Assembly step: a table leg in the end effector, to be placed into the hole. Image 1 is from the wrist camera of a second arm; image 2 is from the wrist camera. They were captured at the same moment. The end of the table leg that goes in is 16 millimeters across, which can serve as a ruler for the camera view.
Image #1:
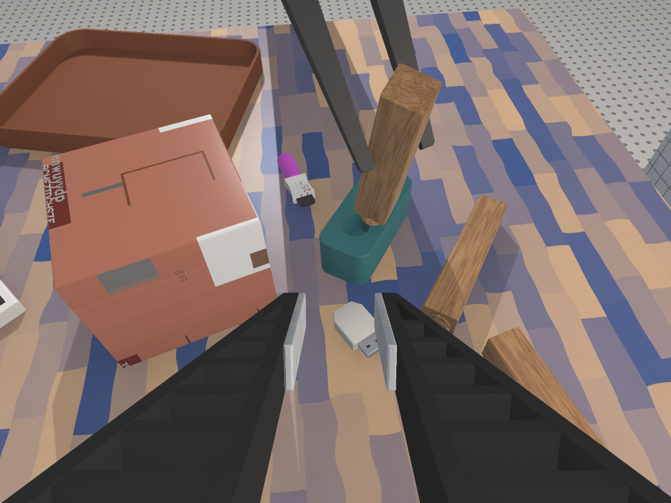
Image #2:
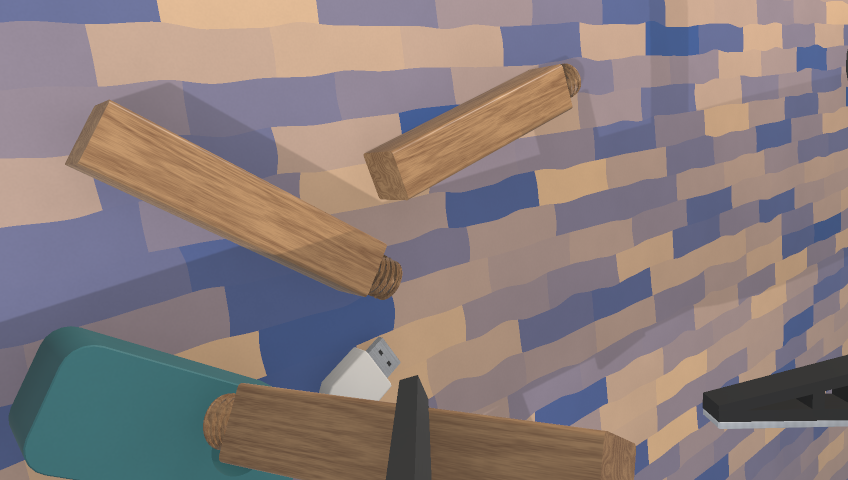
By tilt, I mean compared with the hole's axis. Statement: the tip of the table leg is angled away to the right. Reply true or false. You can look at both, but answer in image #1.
false

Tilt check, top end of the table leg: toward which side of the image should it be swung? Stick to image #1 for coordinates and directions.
Left

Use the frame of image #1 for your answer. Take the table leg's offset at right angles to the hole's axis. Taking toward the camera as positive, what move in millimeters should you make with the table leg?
6 mm

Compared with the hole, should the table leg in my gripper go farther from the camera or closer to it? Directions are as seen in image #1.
It should go closer to the camera.

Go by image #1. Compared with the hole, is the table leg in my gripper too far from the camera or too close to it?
It's too far from the camera.

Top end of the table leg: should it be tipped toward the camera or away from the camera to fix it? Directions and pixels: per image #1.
away

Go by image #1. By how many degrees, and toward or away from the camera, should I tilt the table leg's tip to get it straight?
17 degrees, toward the camera.

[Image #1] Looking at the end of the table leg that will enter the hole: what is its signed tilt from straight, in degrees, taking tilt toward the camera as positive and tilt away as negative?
-17°

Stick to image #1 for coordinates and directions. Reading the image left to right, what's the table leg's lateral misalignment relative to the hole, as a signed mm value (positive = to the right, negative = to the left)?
+10 mm

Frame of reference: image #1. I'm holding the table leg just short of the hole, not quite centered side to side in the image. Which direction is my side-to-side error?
Rightward.
